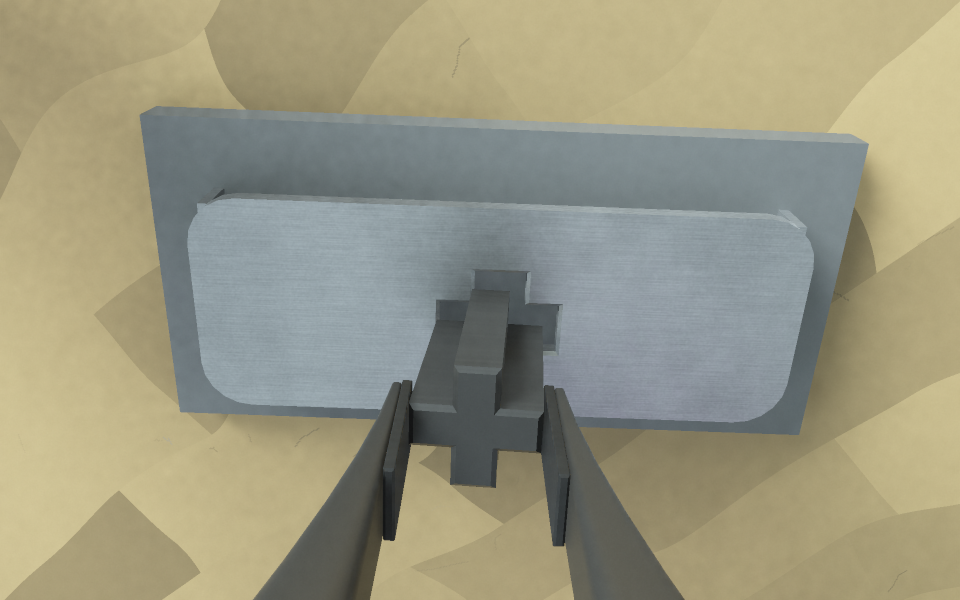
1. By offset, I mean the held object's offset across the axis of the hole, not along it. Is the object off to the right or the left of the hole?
It's off to the left.

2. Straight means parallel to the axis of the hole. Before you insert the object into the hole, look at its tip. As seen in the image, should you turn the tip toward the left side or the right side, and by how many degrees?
The left side, 3.2 degrees

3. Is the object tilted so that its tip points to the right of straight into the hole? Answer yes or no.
yes

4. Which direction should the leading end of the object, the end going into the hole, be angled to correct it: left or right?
left

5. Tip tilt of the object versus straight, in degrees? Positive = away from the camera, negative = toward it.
+5.4°

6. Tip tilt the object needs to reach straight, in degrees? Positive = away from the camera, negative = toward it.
-5.4°

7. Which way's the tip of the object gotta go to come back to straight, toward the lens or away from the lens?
Toward

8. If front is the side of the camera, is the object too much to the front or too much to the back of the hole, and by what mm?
Too much to the back, 1.9 mm.

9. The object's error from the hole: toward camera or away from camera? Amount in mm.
Away from camera, 1.9 mm.
